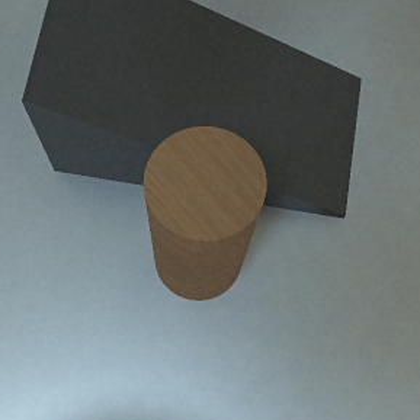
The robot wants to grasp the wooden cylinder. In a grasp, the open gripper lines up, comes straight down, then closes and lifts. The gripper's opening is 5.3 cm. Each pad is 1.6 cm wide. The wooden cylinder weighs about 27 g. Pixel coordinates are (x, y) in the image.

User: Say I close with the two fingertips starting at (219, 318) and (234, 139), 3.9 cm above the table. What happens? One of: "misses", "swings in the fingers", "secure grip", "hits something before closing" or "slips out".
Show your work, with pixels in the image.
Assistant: Way in: clear.
The fingers overlap it by 2.6 cm from their tips.
Width at the pads: 2.9 cm
Once gripped, the pads press on it head-on.
Weight: about 27 g
Center of mass: (201, 226), 0.8 cm horizontally from the middle of where it's gripped
The pads can hold that.
Answer: secure grip
